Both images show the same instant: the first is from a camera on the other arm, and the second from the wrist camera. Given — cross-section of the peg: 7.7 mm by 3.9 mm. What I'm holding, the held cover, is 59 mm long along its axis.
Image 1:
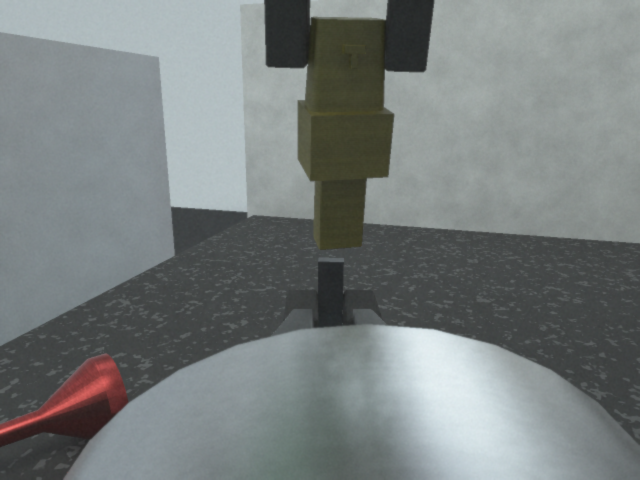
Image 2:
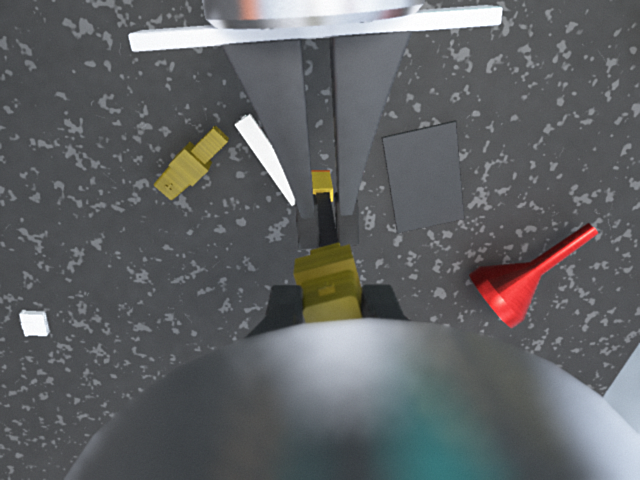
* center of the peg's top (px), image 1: (331, 259)
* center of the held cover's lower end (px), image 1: (337, 241)
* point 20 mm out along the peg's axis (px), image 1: (332, 194)
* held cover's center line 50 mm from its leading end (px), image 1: (345, 59)
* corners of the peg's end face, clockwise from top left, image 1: (318, 257), (343, 258), (343, 262), (318, 261)
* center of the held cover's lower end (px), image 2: (327, 256)
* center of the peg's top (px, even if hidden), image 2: (330, 255)
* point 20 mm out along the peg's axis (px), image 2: (333, 280)
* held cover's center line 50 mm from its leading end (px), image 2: (331, 305)
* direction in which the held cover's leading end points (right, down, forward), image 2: [-0.01, -0.28, 0.96]
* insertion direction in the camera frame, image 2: [-0.04, -0.46, 0.89]
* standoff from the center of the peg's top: 7 mm
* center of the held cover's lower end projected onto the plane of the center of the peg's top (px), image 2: (326, 248)
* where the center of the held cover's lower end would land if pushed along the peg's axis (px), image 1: (336, 263)

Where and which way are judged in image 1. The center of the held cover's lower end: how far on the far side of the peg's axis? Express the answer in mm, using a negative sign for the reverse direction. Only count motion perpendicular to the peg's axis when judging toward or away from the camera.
-4

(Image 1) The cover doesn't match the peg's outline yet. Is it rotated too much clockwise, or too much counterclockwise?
It's rotated too much counterclockwise.

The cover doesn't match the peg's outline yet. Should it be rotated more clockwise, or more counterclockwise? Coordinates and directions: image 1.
It should be rotated more clockwise.

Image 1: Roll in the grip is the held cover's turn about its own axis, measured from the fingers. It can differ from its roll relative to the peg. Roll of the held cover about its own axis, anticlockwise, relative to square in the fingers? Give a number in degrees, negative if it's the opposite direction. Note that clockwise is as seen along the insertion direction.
15

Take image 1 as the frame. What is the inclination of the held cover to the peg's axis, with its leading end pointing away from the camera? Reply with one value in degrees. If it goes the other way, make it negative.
11
